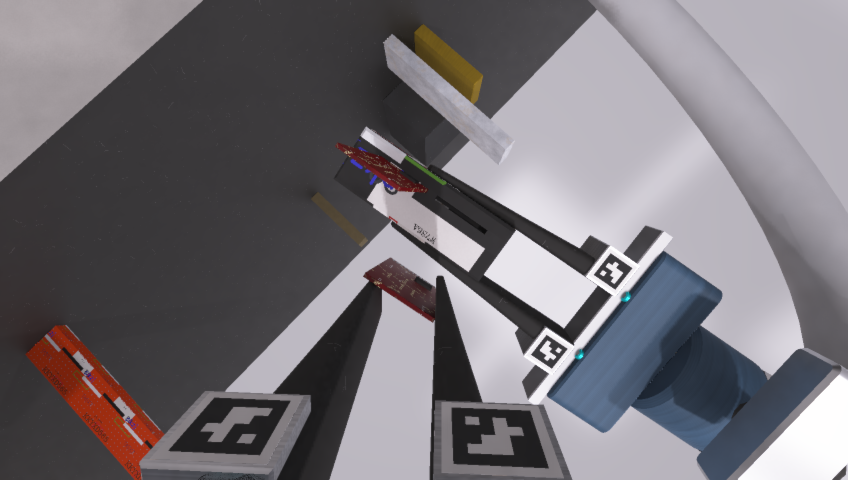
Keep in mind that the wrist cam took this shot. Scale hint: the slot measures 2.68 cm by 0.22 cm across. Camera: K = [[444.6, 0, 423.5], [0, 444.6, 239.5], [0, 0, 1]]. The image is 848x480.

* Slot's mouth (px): [460, 214]
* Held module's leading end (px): [414, 274]
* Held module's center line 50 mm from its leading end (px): [402, 293]
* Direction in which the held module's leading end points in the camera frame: [0.06, -0.04, 1.00]
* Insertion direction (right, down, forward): [0.17, -0.10, 0.98]
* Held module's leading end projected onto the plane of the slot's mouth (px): [415, 273]
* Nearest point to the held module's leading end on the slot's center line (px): [460, 215]

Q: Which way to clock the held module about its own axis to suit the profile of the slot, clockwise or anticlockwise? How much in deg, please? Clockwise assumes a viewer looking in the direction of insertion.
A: Clockwise, 1.7°

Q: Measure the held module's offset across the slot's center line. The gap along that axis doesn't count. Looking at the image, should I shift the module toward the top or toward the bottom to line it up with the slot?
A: Shift it toward the top of the image.

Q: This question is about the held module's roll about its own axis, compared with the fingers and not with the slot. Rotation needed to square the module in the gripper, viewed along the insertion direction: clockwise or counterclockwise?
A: Counterclockwise

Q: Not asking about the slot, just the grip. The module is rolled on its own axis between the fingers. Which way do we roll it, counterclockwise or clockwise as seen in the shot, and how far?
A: Counterclockwise, 31.6°

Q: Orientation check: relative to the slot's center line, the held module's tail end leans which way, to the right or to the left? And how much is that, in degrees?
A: Right, 6.4°

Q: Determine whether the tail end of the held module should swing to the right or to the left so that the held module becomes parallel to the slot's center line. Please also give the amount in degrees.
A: Left, 6.4°

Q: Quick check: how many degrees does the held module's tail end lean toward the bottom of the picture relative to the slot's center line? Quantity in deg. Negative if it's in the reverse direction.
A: -3.3

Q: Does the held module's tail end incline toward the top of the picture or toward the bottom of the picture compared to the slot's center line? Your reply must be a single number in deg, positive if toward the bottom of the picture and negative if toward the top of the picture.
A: -3.3
